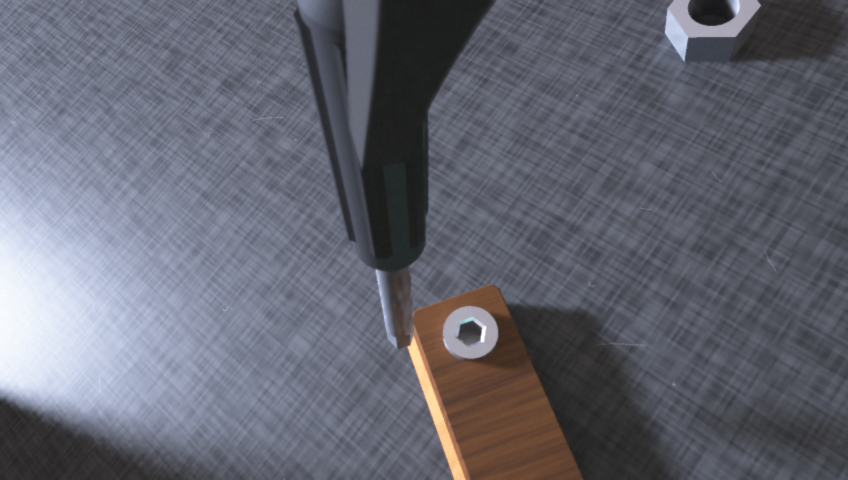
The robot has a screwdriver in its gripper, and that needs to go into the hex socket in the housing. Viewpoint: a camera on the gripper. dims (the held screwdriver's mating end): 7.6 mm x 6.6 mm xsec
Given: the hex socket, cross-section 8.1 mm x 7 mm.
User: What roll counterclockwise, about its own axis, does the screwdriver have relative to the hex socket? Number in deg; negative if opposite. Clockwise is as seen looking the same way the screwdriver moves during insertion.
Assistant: -4
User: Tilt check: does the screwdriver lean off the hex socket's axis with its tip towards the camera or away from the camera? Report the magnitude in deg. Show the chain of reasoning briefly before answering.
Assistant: If it were straight, the screwdriver would be seen about 20° from end-on
It's seen about 20° from end-on
Its back end leans 20 - 20 = 0°
=> 0°
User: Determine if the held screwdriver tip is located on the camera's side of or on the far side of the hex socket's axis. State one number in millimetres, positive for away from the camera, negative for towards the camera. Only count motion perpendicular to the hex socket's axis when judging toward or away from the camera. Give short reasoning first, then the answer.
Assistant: Tip at (401, 337), hex socket at (470, 331)
Gap along the axis ≈ 12.9 mm
Pushed straight in, it lands at (404, 351)
Its miss has a component of 14.1 px towards the camera
Scale that way ≈ 3.2 px/mm
Offset = 14.1 / 3.2 = 4.4 mm
=> -4.4
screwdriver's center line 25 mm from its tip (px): (397, 302)
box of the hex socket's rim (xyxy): [458, 319, 482, 343]
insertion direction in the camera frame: [0.05, 0.46, 0.89]
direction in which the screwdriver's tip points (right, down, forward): [0.01, 0.48, 0.88]
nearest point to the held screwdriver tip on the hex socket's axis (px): (471, 316)
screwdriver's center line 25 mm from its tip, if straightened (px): (393, 303)
